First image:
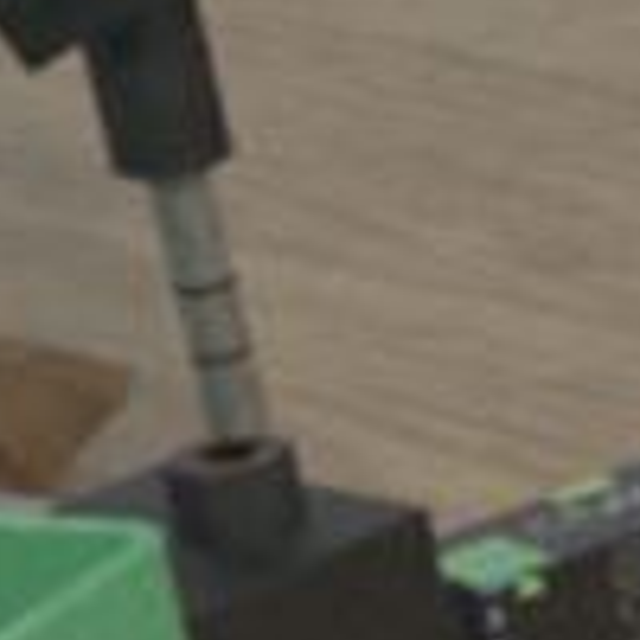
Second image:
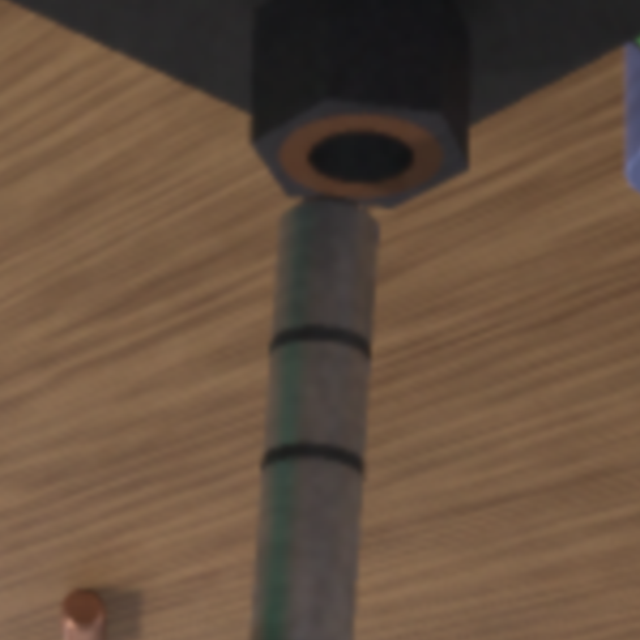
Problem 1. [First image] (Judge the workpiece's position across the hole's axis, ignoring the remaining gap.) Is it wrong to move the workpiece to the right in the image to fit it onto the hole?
Yes
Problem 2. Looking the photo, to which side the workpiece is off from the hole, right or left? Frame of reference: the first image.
Right
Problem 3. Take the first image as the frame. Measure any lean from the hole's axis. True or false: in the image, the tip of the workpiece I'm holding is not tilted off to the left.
True
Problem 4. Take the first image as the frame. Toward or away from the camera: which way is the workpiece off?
Toward the camera
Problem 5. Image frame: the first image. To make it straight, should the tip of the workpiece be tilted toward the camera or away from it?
The tip should be tilted 2° toward the camera.
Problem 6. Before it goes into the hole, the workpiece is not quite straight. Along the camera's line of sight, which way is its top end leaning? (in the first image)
Toward the camera
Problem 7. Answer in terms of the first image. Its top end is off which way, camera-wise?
Toward the camera.
